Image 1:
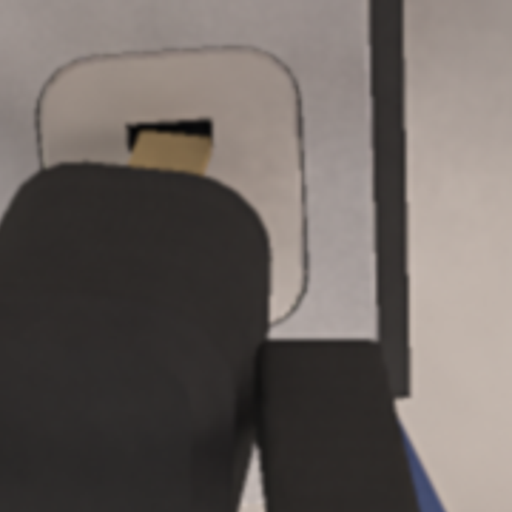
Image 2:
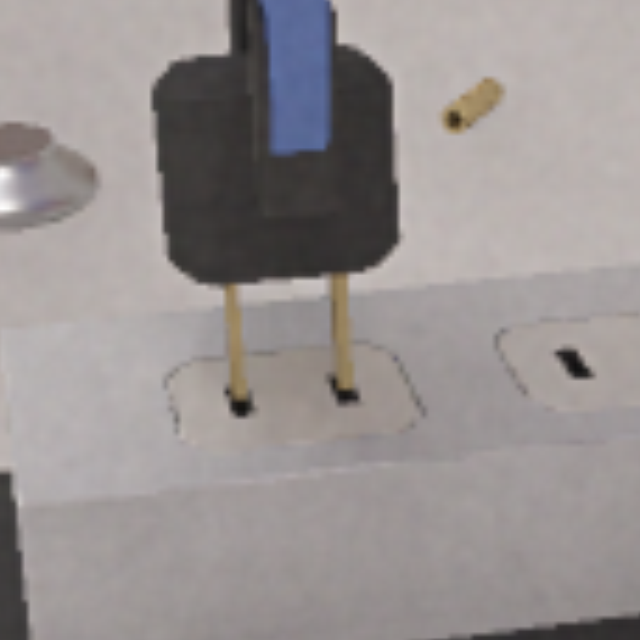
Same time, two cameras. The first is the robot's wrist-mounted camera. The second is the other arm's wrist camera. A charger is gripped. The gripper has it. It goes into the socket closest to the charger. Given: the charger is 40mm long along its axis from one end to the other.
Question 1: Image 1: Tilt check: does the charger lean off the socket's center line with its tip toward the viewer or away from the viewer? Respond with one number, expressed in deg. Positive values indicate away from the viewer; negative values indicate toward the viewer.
-1
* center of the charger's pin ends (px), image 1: x=176, y=203
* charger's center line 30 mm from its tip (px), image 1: x=105, y=395
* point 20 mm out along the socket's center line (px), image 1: x=182, y=316
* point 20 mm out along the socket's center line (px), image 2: x=288, y=245
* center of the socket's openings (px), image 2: x=291, y=394
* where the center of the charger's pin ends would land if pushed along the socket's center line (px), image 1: x=176, y=198

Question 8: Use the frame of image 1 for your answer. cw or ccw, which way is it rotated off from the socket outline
cw
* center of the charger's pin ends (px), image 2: x=291, y=388
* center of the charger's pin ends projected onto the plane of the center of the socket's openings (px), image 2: x=292, y=395

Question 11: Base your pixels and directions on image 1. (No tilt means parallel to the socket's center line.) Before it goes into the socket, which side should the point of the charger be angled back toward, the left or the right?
It should be angled back toward the left.
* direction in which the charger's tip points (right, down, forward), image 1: [0.21, -0.41, 0.89]
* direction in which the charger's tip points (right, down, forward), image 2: [0.08, 0.96, 0.26]
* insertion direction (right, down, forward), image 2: [0.03, 0.89, 0.46]
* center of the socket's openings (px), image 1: x=174, y=198
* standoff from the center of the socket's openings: 0.9 mm

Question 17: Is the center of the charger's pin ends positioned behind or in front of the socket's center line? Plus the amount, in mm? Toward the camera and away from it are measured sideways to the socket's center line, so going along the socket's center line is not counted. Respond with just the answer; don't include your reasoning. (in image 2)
in front, 0.2 mm
